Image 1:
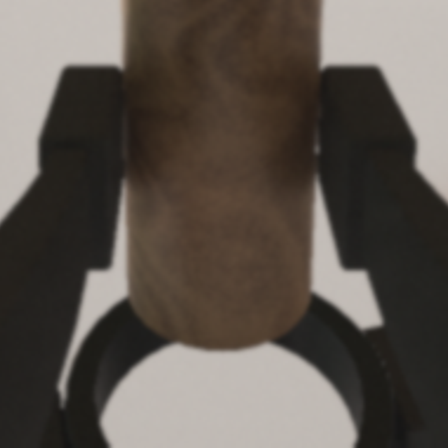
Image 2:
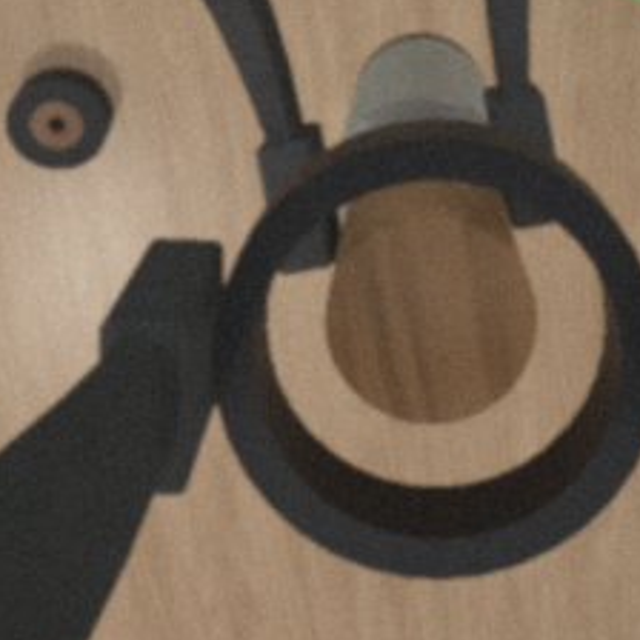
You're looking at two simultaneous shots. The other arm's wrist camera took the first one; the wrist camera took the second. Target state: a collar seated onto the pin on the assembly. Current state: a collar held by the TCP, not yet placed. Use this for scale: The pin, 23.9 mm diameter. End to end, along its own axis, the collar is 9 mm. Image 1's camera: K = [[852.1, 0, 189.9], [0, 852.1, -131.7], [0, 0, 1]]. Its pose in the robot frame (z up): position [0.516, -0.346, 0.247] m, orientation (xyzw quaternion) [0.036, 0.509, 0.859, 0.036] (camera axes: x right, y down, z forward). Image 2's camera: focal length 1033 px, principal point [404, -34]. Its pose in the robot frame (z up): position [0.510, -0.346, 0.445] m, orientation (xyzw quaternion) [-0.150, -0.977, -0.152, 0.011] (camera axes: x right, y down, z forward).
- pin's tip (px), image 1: [218, 278]
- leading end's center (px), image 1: [228, 381]
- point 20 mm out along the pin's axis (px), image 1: [217, 403]
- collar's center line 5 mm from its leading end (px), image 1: [227, 413]
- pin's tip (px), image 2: [430, 321]
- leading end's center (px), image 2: [435, 323]
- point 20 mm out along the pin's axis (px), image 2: [434, 408]
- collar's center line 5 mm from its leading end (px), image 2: [436, 344]
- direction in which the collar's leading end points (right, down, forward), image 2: [0.01, -0.06, 1.00]
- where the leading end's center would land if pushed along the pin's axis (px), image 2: [433, 280]
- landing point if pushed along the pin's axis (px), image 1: [229, 304]

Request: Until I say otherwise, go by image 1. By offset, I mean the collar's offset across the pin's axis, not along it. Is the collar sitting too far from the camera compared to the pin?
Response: No

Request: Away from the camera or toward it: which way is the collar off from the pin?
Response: toward
